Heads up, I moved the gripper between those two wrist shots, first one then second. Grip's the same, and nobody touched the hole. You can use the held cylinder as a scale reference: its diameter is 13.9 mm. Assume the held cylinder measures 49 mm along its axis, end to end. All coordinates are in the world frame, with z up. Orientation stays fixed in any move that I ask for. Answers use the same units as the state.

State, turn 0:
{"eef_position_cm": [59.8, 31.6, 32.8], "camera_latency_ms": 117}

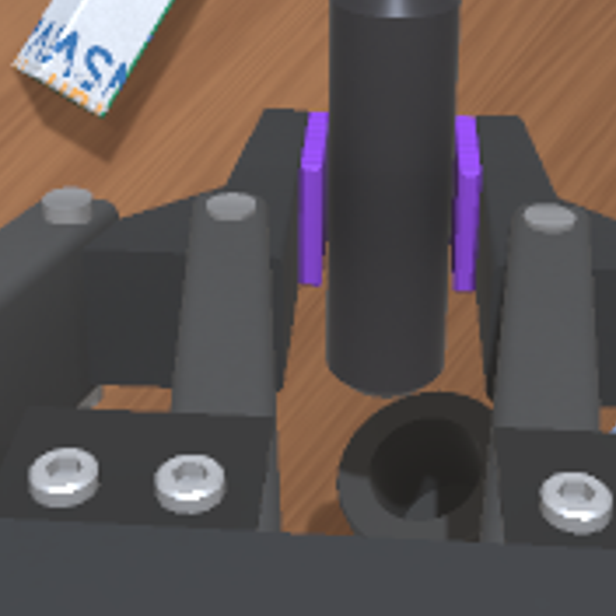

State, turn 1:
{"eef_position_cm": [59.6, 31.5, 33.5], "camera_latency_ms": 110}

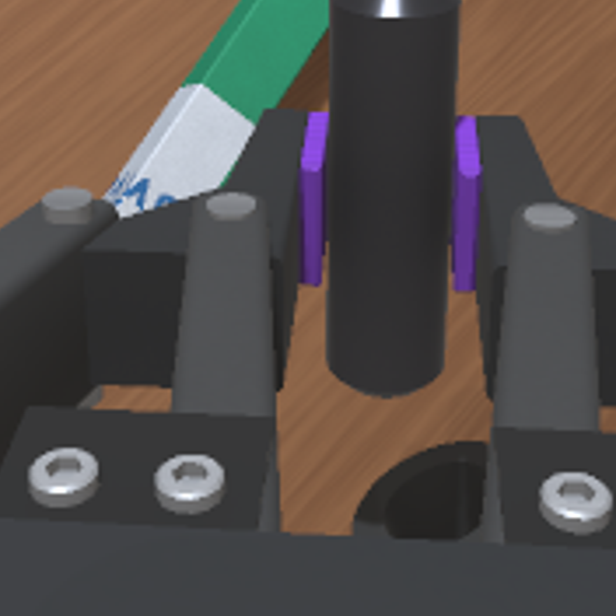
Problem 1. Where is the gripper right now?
[59.6, 31.5, 33.5]
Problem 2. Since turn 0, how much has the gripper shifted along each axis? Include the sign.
[-0.2, -0.1, 0.7]
